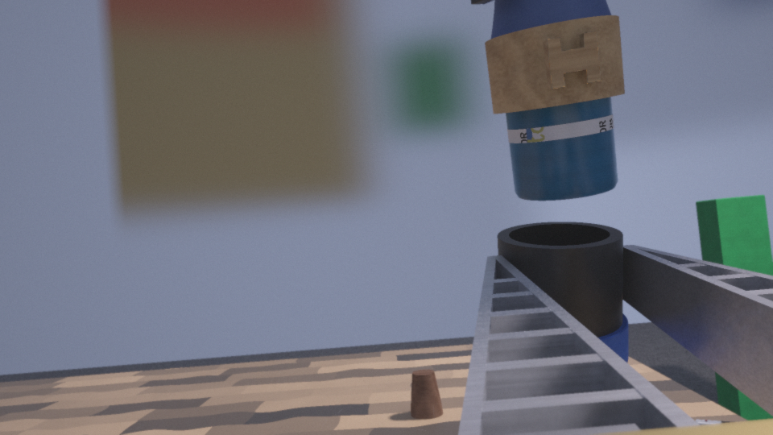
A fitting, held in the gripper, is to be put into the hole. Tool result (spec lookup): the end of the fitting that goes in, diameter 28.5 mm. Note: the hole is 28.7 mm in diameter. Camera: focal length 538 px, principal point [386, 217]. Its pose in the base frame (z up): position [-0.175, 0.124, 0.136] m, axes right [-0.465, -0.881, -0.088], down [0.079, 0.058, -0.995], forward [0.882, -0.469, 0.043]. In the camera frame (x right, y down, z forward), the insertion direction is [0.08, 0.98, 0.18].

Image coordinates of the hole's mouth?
[558, 233]

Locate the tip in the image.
[565, 190]

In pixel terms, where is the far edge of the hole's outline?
[558, 223]

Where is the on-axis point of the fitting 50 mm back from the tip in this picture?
[547, 11]

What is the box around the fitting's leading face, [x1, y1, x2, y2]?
[517, 181, 615, 200]

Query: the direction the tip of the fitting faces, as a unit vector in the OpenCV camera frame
[0.16, 0.97, 0.18]

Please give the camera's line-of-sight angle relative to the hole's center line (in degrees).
77°

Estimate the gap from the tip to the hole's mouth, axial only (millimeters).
13.1 mm

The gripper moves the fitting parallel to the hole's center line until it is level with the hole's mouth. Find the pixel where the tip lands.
[566, 234]

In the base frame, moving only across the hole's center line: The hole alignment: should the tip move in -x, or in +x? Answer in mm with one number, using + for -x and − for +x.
-2.1

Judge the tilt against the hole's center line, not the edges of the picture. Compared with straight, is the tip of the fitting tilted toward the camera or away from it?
The tip is tilted 2° away from the camera.

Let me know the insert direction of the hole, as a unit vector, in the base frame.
[0.20, -0.10, -0.97]

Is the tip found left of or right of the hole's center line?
Right

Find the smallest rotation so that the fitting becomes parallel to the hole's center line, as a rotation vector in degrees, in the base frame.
[4, -2, 1]

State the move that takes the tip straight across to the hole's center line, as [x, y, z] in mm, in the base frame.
[2.1, 1.0, 0.3]

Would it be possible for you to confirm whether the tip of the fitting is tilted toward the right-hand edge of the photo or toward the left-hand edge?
It is tilted toward the right-hand edge.

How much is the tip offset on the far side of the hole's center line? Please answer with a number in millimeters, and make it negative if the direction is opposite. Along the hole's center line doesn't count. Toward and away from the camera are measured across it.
-0.8
